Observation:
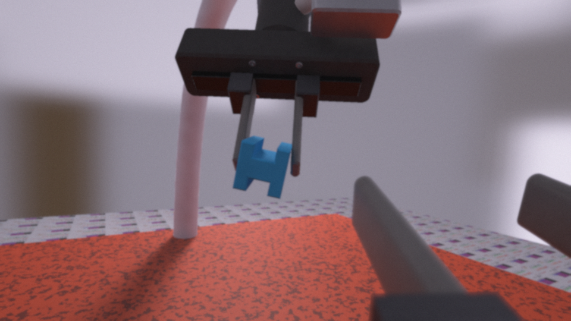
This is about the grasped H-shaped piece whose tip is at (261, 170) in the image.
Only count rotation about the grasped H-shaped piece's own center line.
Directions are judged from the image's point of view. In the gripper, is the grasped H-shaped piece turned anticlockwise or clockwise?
clockwise
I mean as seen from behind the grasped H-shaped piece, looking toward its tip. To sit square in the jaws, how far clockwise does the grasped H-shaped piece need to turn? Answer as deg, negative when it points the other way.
9.8
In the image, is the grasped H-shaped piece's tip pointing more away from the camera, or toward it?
toward
